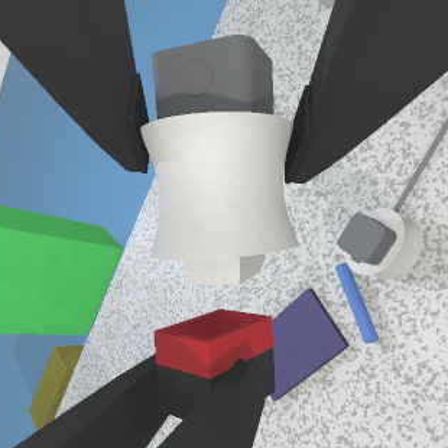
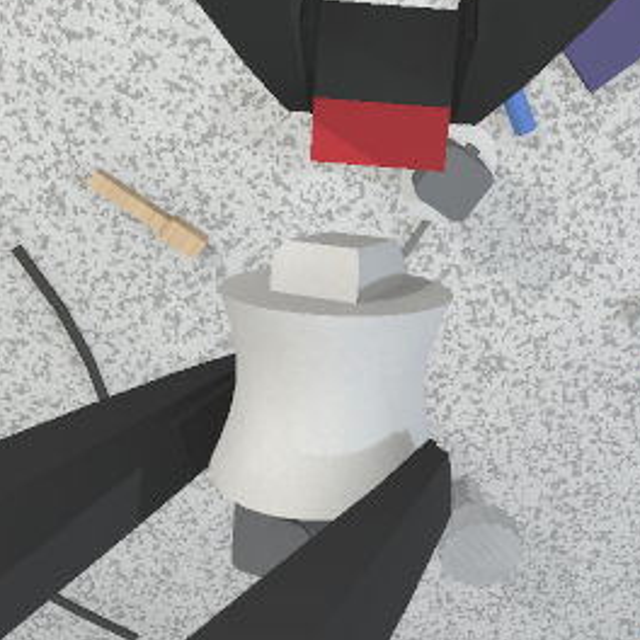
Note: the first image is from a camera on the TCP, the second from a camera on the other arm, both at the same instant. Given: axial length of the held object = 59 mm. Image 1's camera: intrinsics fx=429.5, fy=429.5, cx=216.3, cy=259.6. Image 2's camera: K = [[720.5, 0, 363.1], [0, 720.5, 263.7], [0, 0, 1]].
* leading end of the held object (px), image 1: (228, 278)
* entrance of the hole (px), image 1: (214, 323)
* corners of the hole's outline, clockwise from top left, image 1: (165, 330), (220, 311), (261, 317), (206, 338)
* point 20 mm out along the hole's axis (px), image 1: (210, 255)
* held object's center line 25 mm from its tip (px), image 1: (222, 189)
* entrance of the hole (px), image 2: (377, 165)
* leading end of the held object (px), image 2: (343, 239)
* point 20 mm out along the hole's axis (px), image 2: (367, 278)
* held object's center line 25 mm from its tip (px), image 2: (333, 374)
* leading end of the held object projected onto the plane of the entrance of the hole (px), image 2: (349, 163)
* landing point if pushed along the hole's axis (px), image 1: (230, 324)

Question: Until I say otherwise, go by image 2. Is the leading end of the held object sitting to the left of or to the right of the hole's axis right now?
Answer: left

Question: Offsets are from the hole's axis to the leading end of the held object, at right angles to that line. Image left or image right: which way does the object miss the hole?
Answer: Image left

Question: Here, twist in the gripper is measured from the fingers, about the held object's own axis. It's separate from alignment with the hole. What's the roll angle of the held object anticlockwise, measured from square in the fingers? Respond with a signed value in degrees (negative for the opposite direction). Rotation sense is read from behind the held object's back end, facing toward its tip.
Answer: -22

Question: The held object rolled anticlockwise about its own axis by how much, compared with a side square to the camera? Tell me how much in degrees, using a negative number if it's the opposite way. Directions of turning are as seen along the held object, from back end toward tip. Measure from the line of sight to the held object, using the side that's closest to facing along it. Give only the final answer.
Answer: 22

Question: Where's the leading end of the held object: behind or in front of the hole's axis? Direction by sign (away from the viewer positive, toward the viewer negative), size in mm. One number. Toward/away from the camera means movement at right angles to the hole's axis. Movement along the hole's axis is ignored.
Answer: 1.7

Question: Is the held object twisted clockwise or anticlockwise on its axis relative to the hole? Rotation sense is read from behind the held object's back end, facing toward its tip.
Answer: anticlockwise
